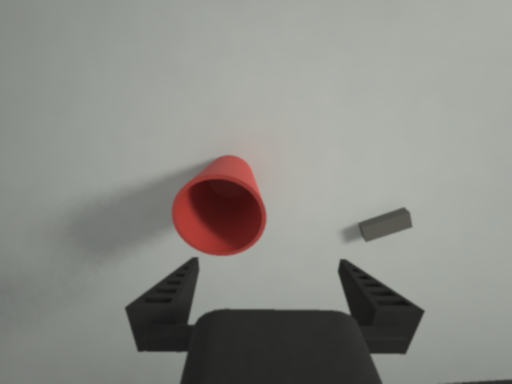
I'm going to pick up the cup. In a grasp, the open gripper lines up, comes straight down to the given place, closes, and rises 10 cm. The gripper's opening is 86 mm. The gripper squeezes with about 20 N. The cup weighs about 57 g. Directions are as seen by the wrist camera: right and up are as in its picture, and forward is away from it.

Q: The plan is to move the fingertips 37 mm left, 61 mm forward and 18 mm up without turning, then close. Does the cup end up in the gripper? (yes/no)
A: yes
